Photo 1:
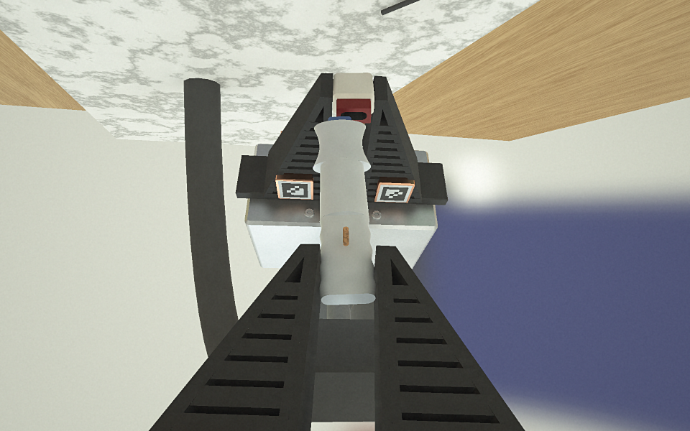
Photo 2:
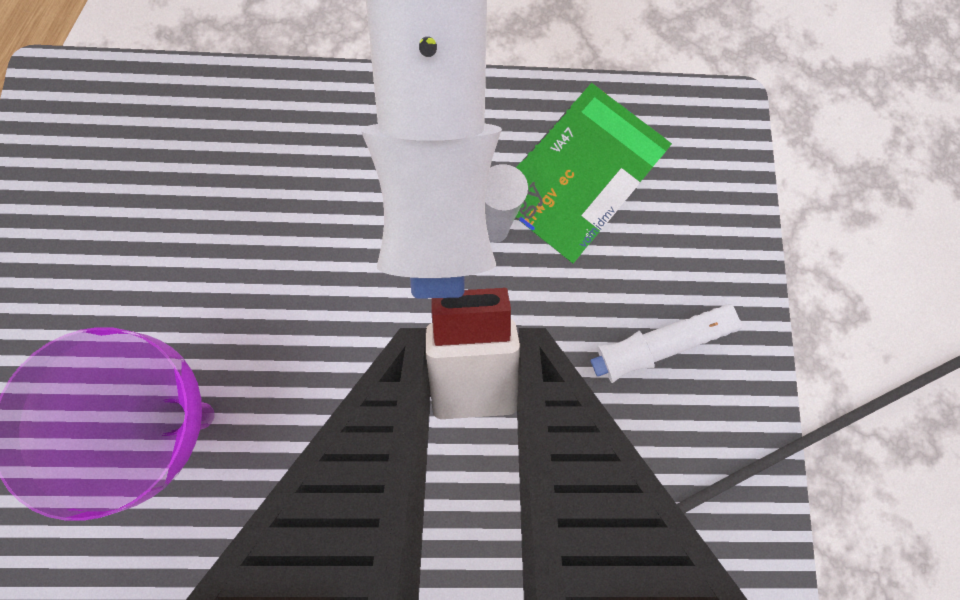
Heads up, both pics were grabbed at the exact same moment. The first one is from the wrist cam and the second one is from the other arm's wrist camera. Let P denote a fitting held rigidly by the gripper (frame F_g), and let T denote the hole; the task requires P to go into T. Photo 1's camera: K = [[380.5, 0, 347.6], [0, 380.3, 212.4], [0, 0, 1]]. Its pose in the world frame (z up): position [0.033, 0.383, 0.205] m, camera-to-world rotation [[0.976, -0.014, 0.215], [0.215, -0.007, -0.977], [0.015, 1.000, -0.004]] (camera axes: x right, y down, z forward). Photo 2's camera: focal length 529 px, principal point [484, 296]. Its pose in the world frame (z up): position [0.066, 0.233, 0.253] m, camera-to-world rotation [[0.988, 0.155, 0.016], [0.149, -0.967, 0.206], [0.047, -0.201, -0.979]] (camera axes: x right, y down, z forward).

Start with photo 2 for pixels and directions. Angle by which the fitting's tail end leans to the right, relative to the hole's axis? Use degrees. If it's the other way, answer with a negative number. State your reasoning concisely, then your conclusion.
Tip at [438, 294]
30 mm back along its center line: [430, 100]
If it were straight, that would be at [421, 101]
The difference has a component of 9.3 px to the right
At about 8.04 px/mm, that's 9.3 / 8.04 = 1.2 mm
Its tail end leans asin(1.2 / 30) = 2° that way, so its tip points to the left
So: 2
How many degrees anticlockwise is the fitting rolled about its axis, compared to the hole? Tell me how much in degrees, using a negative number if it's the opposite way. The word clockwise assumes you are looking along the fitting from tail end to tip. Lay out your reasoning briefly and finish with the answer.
Across its tip, its midline runs from [413, 294] to [462, 293]
Matched to the hole, that would run from [413, 294] to [462, 293]
So it's rolled about 0°
So: 0
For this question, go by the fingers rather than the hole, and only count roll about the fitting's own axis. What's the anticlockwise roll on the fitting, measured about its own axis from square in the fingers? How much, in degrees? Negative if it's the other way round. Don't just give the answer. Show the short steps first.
Across its tip, its midline runs from [413, 294] to [462, 293]
Square in the fingers, that would run from [413, 294] to [462, 293]
So it's rolled about 0°
So: 0
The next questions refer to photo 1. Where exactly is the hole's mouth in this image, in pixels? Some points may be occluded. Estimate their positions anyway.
[353, 116]
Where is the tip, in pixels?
[339, 118]
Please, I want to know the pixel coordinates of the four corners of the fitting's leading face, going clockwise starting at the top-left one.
[328, 116], [350, 116], [350, 120], [328, 121]
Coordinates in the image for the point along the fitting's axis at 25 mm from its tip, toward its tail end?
[341, 164]
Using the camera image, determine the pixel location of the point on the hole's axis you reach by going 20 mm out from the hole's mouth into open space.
[354, 151]
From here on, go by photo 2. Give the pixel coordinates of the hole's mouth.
[470, 301]
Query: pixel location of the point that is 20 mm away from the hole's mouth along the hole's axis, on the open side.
[465, 186]
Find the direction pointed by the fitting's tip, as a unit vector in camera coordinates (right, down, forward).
[-0.02, 0.80, 0.60]
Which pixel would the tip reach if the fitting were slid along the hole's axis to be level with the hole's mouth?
[438, 302]
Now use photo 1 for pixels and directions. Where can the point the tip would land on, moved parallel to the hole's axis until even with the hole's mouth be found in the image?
[339, 116]
